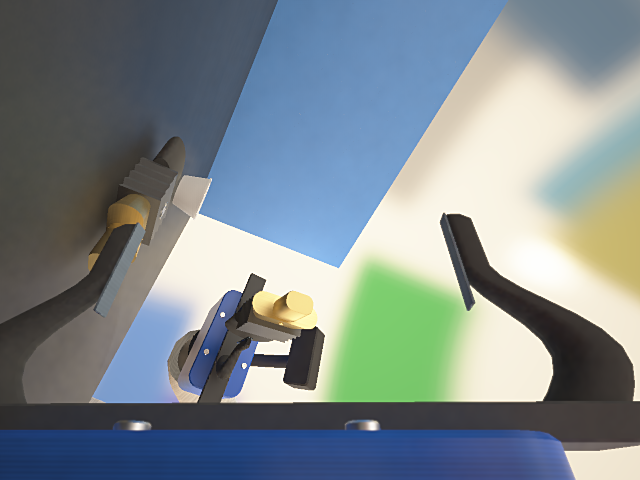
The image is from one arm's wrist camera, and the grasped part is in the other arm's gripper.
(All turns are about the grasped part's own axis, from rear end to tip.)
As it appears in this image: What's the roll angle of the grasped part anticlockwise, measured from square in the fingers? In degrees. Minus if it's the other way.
6
